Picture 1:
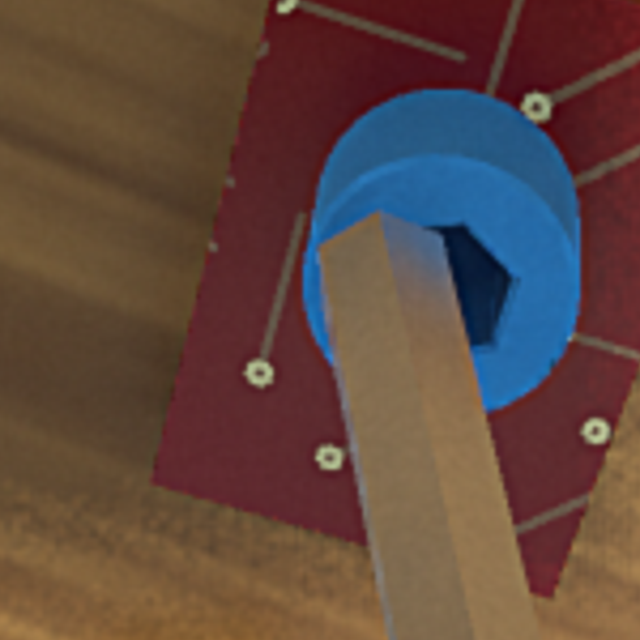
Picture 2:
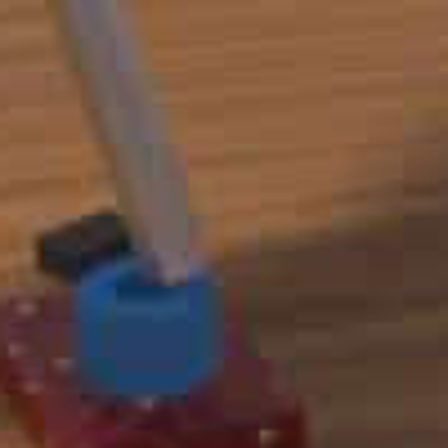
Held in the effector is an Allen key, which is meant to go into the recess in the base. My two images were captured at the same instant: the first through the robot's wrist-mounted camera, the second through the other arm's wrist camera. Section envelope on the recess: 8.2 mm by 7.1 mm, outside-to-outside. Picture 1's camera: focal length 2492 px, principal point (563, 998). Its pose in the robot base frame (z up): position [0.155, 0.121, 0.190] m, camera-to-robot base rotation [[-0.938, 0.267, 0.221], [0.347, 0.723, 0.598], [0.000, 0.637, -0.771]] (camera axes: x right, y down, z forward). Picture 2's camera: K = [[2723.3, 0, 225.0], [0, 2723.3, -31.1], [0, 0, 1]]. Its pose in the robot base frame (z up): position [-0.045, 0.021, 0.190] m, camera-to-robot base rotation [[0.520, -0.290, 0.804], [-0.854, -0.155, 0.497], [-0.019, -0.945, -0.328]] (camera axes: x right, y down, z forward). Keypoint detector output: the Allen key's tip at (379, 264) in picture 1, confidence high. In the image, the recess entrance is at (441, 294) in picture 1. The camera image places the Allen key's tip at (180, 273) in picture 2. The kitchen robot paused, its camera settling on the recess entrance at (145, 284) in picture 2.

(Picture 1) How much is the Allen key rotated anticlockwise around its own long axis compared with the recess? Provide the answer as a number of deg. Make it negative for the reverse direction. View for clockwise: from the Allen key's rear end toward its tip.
18
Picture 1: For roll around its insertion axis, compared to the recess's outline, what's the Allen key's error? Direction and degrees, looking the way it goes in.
Counterclockwise 18°
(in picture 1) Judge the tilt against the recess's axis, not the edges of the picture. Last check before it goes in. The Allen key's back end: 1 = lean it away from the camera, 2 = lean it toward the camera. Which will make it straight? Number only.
2
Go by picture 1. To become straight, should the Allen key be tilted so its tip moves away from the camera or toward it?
It should be tilted so its tip moves away from the camera.
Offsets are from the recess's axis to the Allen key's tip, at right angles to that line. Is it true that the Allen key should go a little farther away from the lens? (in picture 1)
Yes
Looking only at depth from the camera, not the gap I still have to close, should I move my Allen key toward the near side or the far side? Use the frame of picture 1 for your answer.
Toward the far side.
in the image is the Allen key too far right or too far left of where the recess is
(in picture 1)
too far left
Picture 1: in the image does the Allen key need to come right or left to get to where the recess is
right
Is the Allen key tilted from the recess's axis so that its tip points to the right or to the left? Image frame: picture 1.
left
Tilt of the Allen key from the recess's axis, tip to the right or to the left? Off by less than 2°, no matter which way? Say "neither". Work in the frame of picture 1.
left
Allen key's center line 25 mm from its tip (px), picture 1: (451, 589)
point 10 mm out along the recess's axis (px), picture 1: (433, 374)
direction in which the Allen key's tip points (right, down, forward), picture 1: [-0.18, -0.80, 0.57]
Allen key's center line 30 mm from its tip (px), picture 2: (91, 24)
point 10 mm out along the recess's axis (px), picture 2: (143, 201)
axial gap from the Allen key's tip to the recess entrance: 1 mm
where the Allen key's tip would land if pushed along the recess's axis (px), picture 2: (181, 282)
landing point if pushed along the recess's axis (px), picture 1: (380, 256)
